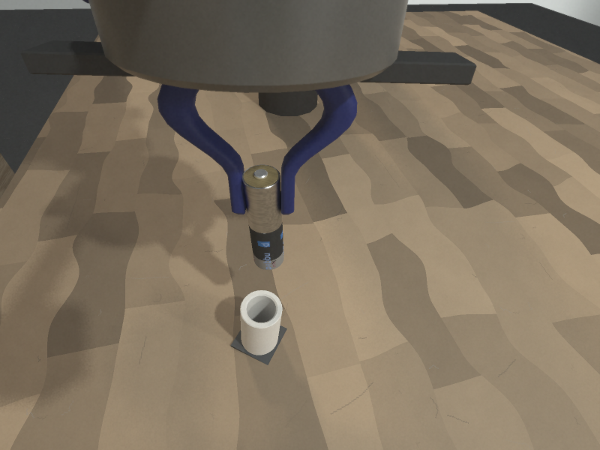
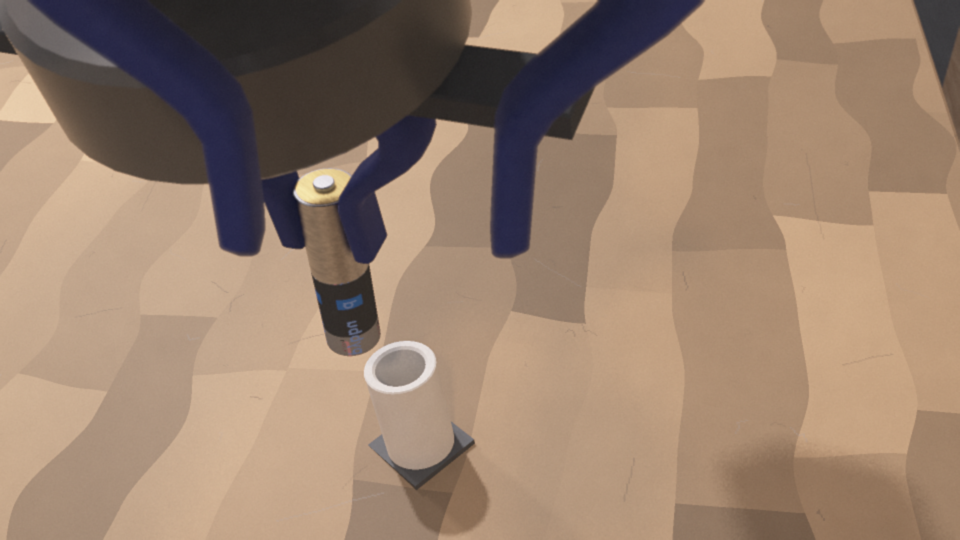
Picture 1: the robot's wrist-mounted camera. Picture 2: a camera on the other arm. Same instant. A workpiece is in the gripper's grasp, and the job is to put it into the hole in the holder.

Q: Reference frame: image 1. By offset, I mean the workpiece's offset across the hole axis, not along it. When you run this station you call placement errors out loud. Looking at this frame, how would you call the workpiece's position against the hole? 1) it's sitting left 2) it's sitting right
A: 2
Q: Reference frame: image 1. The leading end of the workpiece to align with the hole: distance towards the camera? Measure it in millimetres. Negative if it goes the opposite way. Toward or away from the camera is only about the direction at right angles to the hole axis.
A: 13
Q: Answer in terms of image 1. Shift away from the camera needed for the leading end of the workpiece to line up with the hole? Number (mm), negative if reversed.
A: -13
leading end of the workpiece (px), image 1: (269,258)
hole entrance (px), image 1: (261,308)
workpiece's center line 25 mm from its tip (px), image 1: (265,222)
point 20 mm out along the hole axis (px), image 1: (262,286)
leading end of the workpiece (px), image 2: (353,337)
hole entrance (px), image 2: (399,365)
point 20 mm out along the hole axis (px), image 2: (385,314)
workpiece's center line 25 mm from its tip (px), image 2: (340,266)
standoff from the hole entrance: 24 mm
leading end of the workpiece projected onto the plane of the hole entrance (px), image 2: (372,398)
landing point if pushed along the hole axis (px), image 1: (267,285)
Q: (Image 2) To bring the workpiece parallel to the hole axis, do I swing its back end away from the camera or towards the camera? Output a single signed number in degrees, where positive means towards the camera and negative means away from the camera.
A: -4
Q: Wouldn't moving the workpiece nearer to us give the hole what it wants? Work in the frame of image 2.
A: No
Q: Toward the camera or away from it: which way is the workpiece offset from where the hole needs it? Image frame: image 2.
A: Toward
